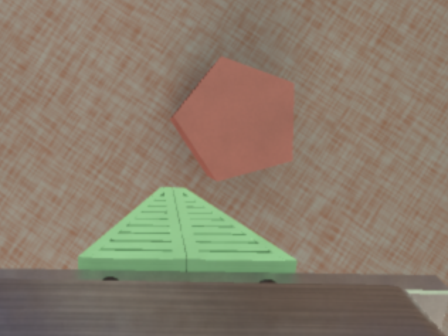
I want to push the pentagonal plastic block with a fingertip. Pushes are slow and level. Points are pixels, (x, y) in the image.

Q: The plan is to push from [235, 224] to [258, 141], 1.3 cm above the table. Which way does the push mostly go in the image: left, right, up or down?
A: up

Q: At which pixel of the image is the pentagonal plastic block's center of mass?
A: [232, 120]

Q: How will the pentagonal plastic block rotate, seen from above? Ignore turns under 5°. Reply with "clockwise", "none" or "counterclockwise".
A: counterclockwise
